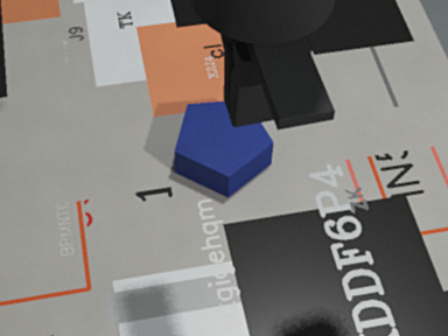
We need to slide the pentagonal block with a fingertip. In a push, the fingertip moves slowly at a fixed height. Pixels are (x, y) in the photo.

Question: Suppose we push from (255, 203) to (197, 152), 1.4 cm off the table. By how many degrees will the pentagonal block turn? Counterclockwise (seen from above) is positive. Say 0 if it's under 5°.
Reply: -46
